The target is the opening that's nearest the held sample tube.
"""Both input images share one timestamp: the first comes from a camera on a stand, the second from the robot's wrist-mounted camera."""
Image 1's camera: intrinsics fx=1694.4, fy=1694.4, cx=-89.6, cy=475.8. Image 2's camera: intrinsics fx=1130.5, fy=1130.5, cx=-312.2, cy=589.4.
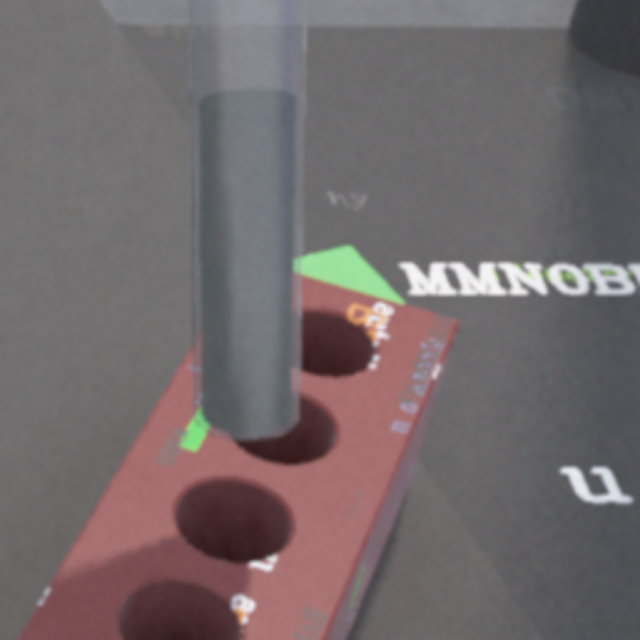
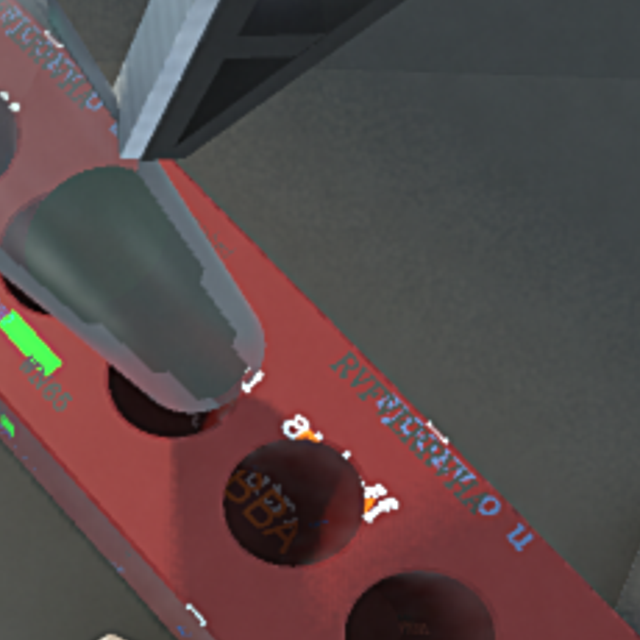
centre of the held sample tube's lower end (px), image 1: x=245, y=421
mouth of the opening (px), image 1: x=233, y=518
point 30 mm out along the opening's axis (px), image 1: x=257, y=407
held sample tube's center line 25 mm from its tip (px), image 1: x=246, y=297
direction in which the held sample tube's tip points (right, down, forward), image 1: [0.08, 0.90, 0.43]
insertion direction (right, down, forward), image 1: [-0.02, 0.72, 0.70]
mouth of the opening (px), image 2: x=175, y=374
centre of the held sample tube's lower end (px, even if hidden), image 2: x=199, y=354
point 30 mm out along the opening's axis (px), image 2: x=202, y=336
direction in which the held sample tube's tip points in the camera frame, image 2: [0.57, 0.06, 0.82]
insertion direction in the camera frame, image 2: [0.27, 0.02, 0.96]
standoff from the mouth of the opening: 27.0 mm
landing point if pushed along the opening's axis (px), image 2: x=175, y=386
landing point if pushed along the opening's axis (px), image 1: x=224, y=521
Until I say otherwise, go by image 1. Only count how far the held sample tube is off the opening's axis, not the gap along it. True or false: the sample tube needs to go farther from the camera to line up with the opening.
True
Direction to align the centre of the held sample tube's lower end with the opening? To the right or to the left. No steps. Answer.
right
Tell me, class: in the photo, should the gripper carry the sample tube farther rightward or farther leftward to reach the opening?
It should carry it farther rightward.
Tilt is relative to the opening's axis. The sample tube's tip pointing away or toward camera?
toward
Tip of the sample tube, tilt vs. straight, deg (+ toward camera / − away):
17°
